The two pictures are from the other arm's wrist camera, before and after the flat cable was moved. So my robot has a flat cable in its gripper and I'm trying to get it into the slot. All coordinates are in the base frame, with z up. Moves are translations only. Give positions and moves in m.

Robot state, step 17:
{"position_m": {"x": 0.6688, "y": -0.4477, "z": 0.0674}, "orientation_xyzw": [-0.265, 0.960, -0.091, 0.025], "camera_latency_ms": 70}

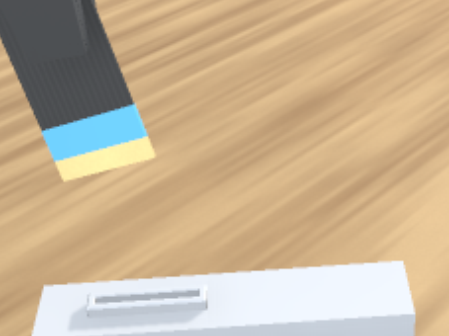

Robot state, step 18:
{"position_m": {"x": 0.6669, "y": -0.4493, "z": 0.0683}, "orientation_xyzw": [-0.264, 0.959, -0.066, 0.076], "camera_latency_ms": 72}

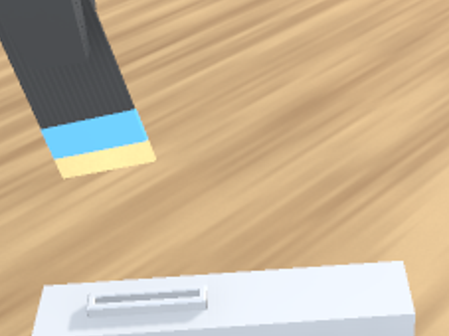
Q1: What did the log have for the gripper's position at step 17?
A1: {"x": 0.6688, "y": -0.4477, "z": 0.0674}
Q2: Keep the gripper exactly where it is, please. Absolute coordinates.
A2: {"x": 0.6669, "y": -0.4493, "z": 0.0683}
